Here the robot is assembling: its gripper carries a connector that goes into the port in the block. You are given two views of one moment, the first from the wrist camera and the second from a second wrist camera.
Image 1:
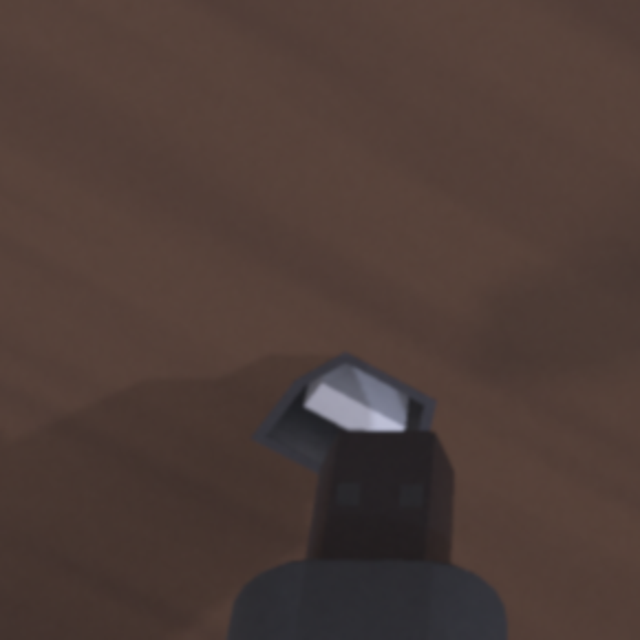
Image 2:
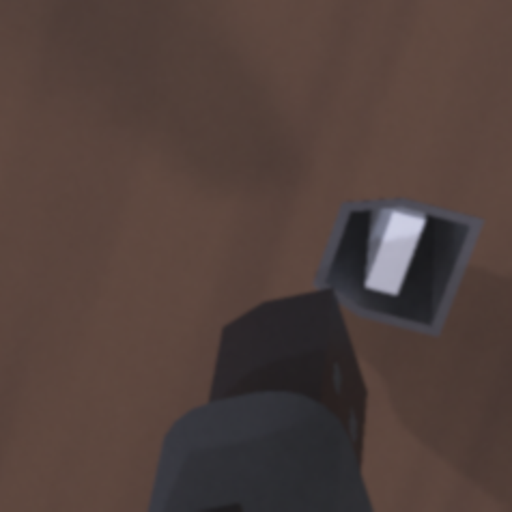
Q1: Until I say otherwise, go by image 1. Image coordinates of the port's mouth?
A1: [353, 424]
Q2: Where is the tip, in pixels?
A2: [387, 476]
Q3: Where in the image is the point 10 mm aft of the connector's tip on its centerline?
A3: [373, 602]
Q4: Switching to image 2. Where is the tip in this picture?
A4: [293, 349]
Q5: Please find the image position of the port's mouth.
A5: [394, 261]
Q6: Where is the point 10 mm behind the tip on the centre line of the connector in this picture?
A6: [277, 467]
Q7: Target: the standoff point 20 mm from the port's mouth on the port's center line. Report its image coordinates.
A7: [381, 485]
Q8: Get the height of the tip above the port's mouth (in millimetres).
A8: 11 mm
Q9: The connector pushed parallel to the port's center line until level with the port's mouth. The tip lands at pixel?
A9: [307, 238]
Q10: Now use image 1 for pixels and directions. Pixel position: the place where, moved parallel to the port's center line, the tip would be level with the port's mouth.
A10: [403, 362]
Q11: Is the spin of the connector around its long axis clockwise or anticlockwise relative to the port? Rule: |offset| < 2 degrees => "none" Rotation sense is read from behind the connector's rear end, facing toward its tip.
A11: anticlockwise
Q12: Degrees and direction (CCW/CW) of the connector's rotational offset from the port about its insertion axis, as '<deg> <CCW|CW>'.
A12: 32 CCW
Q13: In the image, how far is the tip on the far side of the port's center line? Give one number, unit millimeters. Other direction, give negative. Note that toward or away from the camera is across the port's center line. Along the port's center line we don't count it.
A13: -5
